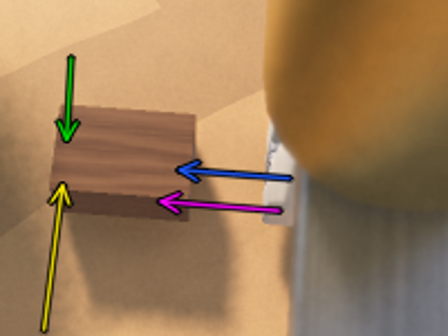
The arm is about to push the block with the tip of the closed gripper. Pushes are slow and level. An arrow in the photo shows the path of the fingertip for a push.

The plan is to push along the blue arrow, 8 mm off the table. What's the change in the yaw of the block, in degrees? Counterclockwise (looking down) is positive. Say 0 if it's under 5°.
0
